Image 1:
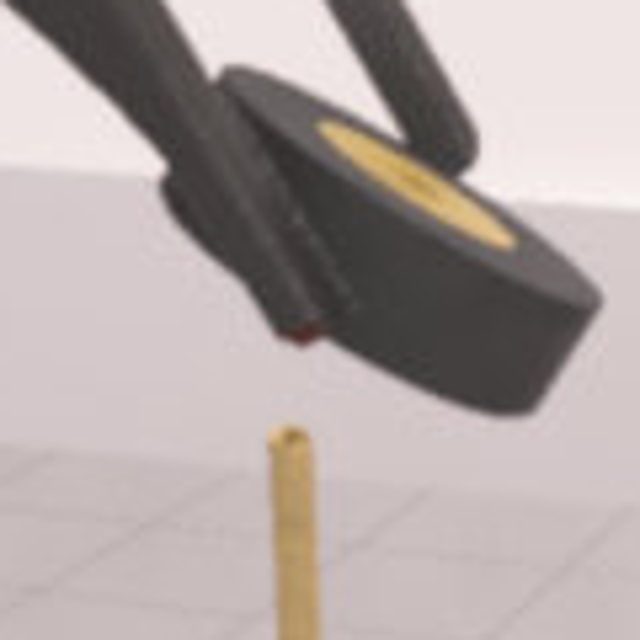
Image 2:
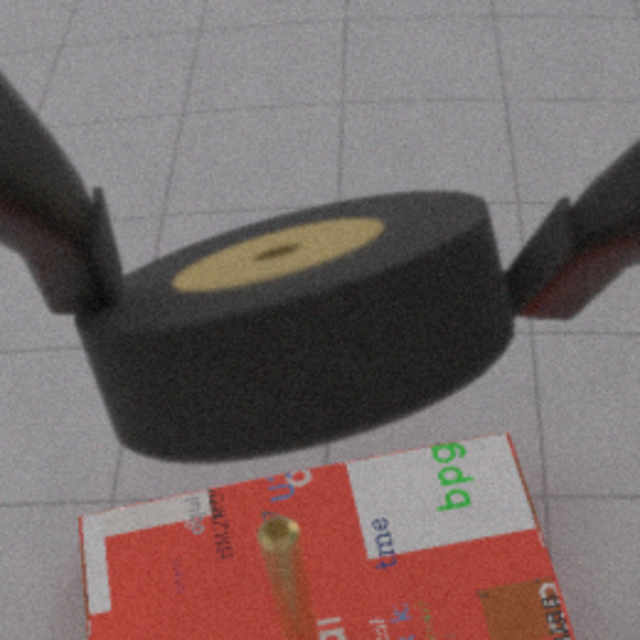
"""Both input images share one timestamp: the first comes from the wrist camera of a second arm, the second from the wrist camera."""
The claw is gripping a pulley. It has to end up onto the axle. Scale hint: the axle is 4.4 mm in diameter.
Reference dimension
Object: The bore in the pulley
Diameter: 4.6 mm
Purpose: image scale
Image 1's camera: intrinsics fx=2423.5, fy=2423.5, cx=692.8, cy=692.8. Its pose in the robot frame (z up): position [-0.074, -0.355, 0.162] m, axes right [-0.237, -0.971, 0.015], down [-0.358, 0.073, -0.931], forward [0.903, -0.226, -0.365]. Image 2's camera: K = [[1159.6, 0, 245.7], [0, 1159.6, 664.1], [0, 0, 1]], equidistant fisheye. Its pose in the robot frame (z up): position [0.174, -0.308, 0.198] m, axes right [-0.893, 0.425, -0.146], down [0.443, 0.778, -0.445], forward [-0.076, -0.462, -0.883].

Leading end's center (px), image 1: [348, 302]
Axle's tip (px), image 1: [289, 427]
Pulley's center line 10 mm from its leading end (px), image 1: [403, 209]
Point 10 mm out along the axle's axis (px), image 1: [284, 324]
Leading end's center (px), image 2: [313, 374]
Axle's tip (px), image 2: [277, 529]
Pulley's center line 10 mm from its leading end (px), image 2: [285, 278]
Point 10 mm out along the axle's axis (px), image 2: [264, 472]
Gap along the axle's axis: 14 mm
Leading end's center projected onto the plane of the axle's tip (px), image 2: [326, 459]
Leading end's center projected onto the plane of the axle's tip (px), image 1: [353, 447]
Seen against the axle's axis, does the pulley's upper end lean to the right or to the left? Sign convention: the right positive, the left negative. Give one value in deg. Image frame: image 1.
32
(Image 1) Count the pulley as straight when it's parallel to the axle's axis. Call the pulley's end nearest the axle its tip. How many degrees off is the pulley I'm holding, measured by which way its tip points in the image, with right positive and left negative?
-32°
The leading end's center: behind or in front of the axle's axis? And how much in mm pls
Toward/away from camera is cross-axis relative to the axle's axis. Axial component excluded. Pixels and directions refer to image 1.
In front, 8 mm
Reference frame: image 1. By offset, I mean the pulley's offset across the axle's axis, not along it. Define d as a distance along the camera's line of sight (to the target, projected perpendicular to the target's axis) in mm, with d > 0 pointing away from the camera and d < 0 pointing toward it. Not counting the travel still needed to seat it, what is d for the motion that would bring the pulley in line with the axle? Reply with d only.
8
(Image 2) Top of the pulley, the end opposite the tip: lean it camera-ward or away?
Camera-ward
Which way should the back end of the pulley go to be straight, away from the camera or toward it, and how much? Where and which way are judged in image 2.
Toward the camera, 31 degrees.
